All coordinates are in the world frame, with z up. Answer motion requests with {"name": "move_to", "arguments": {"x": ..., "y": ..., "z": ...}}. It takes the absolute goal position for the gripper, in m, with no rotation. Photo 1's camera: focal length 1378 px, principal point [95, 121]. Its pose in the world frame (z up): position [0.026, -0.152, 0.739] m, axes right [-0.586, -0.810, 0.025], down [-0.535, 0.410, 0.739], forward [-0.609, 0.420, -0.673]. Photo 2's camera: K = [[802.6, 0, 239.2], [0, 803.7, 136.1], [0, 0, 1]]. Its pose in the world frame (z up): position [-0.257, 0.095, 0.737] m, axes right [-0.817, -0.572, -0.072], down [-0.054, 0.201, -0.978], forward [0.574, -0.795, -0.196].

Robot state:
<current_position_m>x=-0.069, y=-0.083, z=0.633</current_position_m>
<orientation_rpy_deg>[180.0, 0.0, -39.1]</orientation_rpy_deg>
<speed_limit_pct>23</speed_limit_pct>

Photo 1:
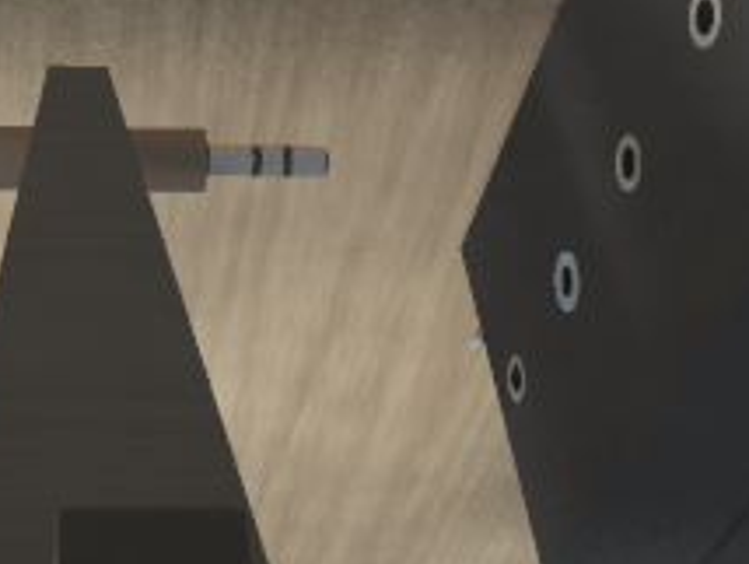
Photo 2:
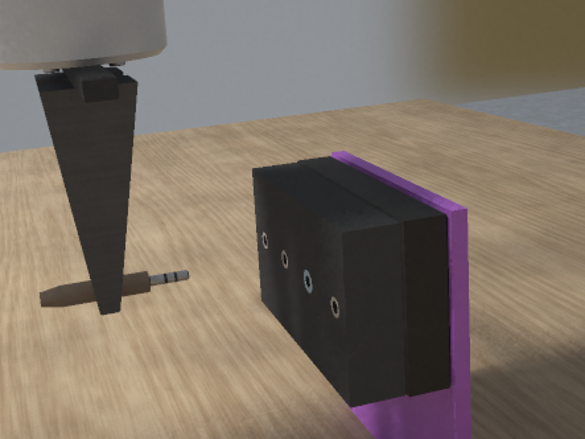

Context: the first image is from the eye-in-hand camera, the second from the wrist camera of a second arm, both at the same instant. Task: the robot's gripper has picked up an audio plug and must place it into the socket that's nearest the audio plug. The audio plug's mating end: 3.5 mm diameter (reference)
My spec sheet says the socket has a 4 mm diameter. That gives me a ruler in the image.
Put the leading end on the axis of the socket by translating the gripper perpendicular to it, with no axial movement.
{"name": "move_to", "arguments": {"x": -0.069, "y": -0.083, "z": 0.633}}
